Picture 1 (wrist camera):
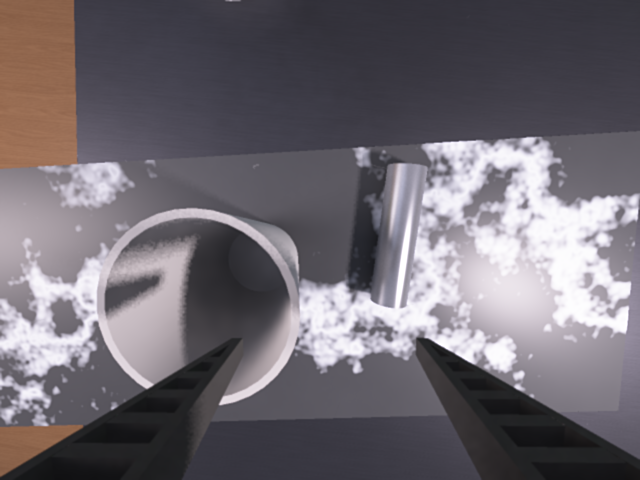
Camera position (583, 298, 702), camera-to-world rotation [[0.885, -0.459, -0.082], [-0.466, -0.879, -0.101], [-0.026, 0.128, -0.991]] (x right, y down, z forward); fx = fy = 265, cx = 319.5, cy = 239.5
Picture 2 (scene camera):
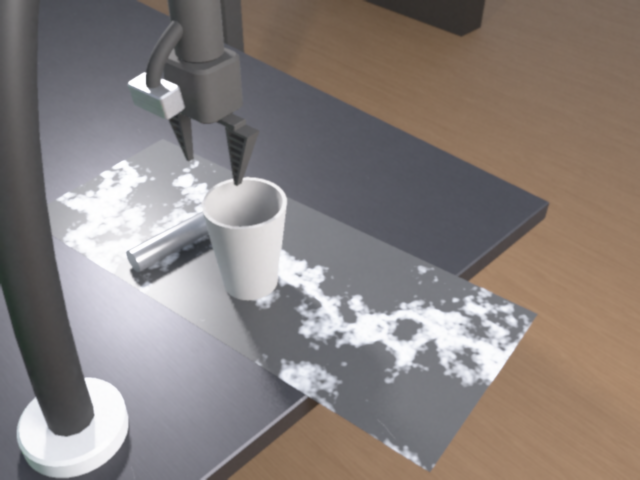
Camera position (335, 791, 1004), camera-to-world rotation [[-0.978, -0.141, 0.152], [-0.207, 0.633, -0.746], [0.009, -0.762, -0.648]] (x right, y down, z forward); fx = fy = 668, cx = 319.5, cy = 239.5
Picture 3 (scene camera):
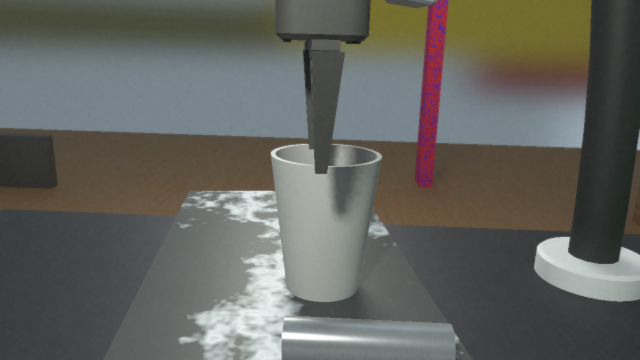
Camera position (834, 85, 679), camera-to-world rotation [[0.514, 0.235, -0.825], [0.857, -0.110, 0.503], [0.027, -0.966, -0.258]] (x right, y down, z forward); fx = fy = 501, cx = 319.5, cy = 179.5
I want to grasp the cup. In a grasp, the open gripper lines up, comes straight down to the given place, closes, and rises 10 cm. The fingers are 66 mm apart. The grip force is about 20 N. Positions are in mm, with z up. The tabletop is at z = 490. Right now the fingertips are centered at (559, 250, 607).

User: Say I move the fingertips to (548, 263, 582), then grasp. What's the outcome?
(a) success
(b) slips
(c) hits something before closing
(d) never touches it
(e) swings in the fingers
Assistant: a
